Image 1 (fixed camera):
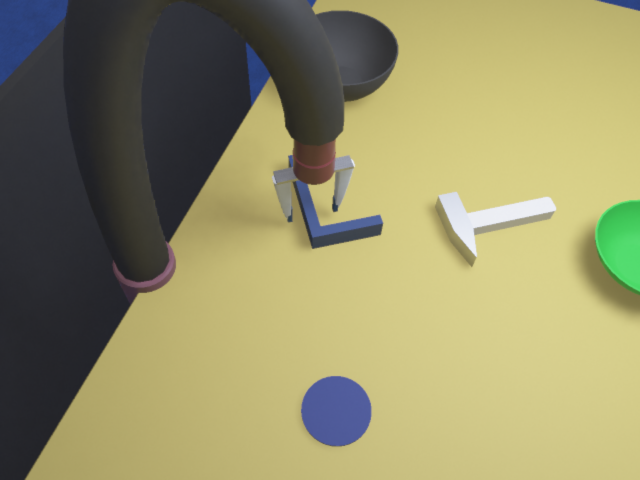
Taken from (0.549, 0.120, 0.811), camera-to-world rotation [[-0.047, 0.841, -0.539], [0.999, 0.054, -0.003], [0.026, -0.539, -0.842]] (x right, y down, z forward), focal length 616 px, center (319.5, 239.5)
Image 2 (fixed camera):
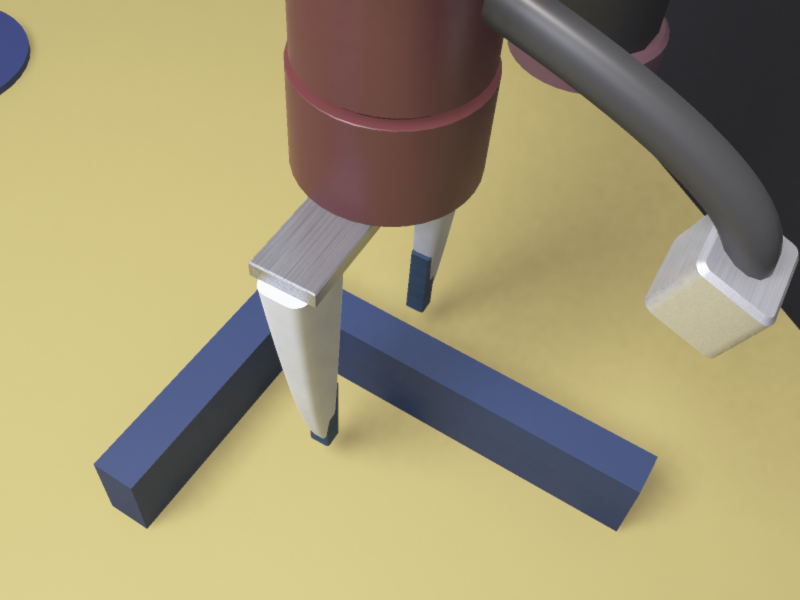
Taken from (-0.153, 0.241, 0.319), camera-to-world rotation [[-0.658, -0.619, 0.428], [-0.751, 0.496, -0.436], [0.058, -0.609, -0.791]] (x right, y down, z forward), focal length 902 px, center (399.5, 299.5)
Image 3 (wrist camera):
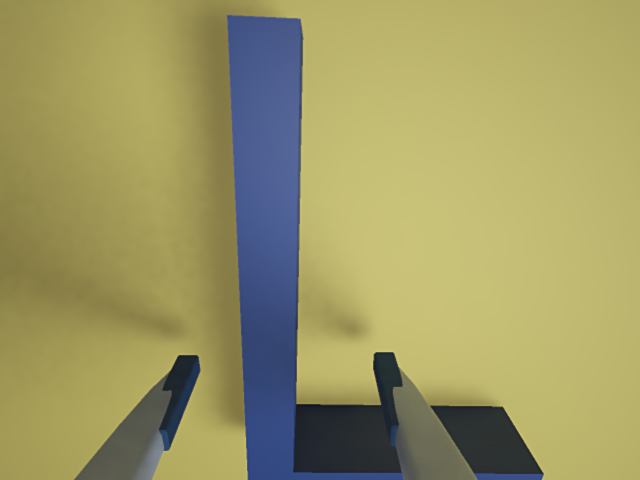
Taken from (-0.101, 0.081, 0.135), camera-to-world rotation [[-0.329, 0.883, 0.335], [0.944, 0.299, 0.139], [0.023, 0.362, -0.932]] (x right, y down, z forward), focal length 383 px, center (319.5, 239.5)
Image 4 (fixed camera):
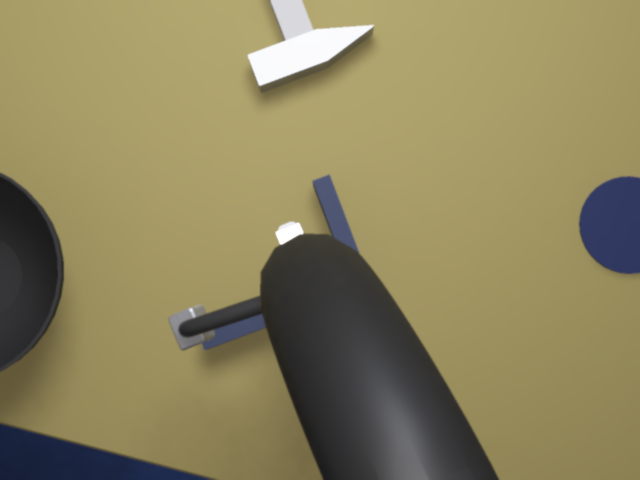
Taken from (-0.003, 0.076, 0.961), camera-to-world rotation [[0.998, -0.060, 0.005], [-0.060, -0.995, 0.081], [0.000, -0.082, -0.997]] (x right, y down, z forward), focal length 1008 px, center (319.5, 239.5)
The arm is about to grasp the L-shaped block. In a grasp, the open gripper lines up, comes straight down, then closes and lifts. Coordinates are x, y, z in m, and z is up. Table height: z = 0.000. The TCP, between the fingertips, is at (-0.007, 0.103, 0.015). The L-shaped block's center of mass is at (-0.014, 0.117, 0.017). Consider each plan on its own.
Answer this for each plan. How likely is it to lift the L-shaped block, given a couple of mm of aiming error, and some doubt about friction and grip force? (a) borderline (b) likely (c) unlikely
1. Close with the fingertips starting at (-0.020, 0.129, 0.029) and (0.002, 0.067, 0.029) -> b
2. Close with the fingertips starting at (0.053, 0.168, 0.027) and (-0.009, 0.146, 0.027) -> b
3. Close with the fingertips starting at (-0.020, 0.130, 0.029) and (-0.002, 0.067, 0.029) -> b
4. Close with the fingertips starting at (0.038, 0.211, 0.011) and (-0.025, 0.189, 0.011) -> b
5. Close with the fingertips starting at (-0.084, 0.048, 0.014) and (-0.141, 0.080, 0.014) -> c
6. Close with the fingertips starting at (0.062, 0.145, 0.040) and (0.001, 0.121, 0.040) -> c
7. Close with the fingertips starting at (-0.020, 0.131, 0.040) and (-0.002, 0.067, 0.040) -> c
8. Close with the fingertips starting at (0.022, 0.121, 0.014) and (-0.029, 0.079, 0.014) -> c
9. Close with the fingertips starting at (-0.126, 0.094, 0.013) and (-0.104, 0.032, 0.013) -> a
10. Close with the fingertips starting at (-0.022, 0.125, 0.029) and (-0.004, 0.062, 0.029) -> b
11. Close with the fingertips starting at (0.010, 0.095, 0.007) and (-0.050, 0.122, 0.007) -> c
